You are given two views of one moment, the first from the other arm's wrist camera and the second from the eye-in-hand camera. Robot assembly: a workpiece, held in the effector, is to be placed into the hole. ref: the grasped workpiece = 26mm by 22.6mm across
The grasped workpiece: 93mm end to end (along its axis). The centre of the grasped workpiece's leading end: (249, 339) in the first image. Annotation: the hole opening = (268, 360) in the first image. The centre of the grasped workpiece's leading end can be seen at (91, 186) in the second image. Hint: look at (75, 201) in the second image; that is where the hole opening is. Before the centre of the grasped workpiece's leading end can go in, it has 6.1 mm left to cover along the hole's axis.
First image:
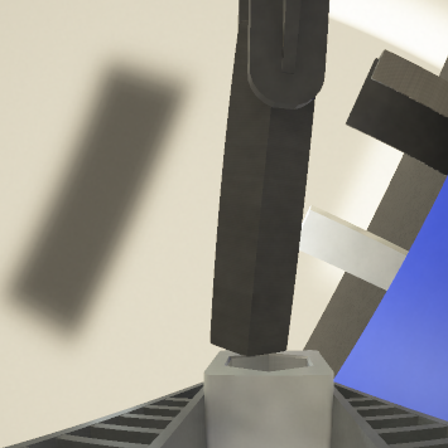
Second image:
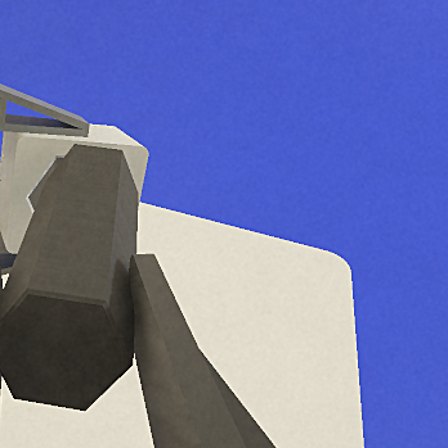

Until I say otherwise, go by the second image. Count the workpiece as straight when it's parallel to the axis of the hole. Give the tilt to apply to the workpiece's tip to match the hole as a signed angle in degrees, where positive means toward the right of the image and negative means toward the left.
-15°
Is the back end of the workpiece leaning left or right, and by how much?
Left, 15°
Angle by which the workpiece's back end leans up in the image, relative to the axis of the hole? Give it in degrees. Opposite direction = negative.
-4
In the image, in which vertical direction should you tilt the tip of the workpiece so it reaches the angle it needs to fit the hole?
Down
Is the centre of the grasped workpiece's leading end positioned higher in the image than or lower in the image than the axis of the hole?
Higher
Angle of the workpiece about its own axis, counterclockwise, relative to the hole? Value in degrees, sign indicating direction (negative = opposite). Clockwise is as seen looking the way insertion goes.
1
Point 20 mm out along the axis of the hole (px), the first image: (268, 295)
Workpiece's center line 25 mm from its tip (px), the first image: (256, 260)
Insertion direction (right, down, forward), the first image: [0.00, 1.00, -0.02]
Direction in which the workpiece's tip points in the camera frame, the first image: [-0.10, 0.97, 0.24]
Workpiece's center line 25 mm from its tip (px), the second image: (85, 217)
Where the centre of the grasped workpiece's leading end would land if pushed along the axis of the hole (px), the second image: (87, 181)
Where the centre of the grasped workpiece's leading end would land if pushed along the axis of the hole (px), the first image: (249, 359)
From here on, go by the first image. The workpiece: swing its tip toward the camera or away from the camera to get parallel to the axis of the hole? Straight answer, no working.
Toward
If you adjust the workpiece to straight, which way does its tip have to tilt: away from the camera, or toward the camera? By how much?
Toward the camera, 15 degrees
